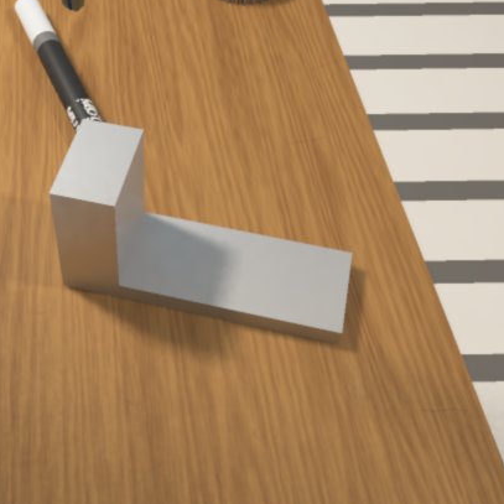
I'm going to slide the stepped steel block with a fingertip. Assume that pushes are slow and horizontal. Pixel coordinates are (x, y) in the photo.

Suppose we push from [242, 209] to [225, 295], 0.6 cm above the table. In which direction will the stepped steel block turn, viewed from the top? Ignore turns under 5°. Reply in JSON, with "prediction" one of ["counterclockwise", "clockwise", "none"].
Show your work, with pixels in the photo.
In the photo, it goes mostly down.
The center of mass is at [149, 232]. Projected to the push's height, it's at [149, 255].
The push's line passes right of the center of mass.
Pushing down, right of the center of mass, turns it clockwise.
Answer: {"prediction": "clockwise"}
